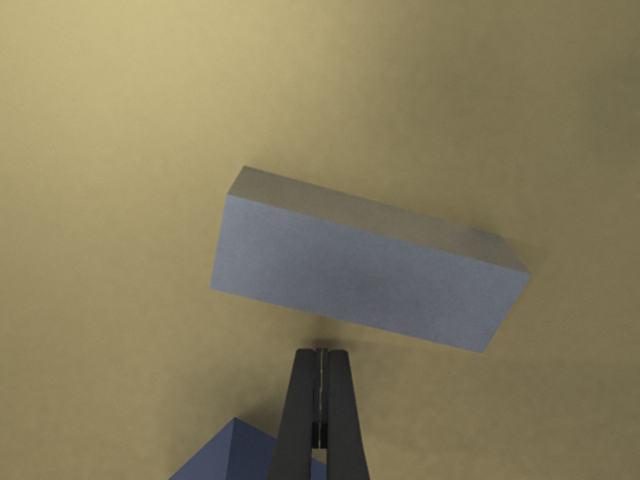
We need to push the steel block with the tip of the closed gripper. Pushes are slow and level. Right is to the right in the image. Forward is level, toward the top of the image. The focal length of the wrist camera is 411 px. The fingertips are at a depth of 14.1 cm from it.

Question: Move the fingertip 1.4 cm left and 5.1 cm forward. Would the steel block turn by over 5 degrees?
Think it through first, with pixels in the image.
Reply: The push goes from (321, 360) to (271, 226).
In the image, it goes mostly up.
The center of mass is at (364, 260). Projected to the push's height, it's at (363, 251).
The push's line passes left of the center of mass.
Pushing up, left of the center of mass, turns it clockwise.
Answer: Yes
